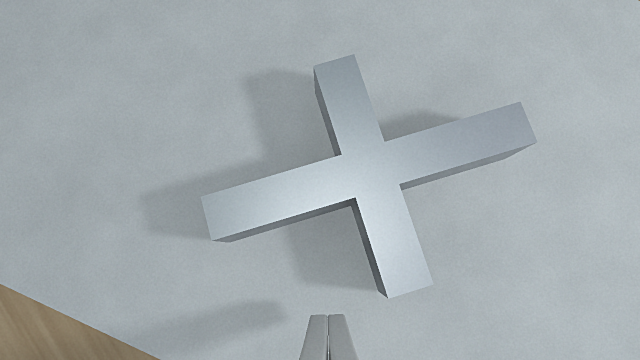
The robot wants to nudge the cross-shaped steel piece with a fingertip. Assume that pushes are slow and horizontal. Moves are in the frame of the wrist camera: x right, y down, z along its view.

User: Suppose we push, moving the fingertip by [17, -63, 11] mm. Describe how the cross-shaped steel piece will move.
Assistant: It slides along with almost no turn.
